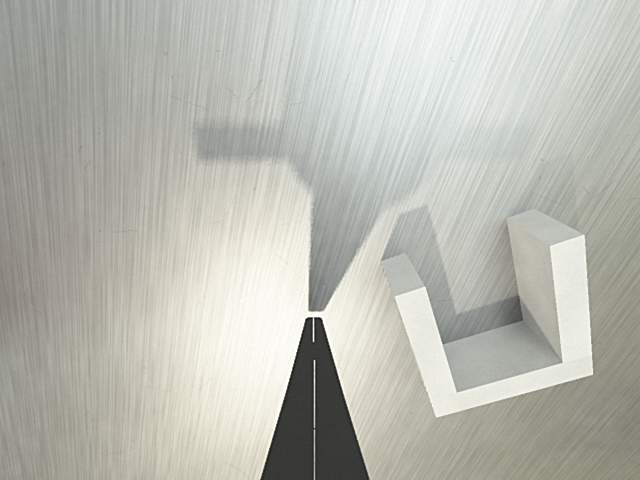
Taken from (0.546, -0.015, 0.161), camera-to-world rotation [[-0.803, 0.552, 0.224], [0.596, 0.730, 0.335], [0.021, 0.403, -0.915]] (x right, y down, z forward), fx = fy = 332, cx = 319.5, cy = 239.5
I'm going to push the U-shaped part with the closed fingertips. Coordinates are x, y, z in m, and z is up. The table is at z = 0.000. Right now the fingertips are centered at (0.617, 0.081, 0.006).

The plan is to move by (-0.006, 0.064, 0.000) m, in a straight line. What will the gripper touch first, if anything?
Nothing

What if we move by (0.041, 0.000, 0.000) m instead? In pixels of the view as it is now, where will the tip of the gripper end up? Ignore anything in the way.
(258, 355)

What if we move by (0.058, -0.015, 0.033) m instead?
(204, 400)

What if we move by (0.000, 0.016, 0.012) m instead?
(330, 352)
